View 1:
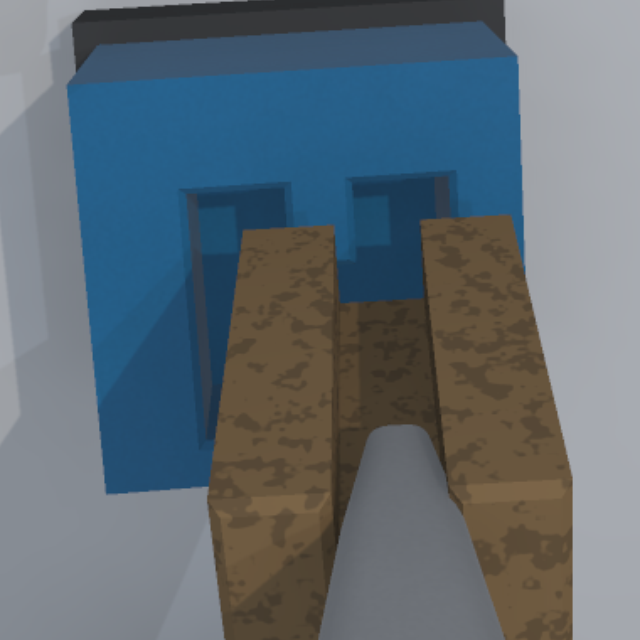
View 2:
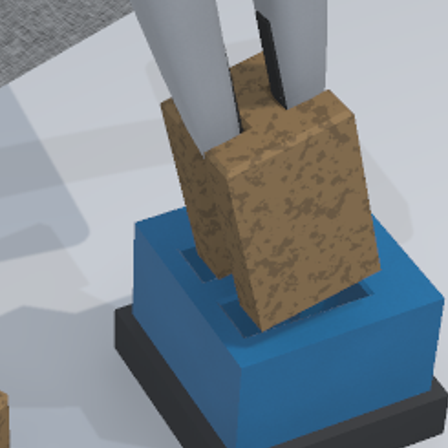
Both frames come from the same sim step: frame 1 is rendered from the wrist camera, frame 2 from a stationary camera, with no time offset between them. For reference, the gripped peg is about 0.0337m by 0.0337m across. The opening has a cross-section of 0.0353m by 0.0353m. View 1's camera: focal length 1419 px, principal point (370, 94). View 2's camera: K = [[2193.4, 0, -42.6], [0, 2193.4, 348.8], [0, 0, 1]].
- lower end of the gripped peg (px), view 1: (383, 331)
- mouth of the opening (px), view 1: (326, 312)
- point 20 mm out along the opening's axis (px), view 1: (332, 368)
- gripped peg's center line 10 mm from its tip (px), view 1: (385, 375)
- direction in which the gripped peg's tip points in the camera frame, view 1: [-0.02, -0.39, 0.92]
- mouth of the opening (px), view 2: (273, 270)
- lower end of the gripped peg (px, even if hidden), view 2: (288, 265)
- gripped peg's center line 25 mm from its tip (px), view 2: (273, 194)
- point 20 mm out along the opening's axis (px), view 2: (278, 211)
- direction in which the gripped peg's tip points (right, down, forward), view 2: [0.25, 0.66, 0.70]
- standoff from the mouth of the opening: 8 mm
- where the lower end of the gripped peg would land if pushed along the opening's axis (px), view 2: (286, 288)
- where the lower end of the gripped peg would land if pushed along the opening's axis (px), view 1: (379, 311)

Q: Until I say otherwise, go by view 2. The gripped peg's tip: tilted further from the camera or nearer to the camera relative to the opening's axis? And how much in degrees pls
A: further, 3 degrees

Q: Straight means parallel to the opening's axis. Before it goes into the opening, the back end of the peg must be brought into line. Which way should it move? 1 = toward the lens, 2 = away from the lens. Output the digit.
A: 2

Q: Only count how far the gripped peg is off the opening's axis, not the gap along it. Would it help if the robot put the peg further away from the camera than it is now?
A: Yes

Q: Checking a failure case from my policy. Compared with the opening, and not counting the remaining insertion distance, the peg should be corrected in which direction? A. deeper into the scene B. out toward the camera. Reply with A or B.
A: A

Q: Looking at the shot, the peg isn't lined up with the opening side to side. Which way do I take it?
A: Left

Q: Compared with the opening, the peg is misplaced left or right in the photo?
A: Right

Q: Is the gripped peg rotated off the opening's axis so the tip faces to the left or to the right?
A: right

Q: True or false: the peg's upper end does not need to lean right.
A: false

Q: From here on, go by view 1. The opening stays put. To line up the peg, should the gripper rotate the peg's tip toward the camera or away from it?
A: Rotate the tip 11° away from the camera.

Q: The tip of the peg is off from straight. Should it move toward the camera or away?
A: away
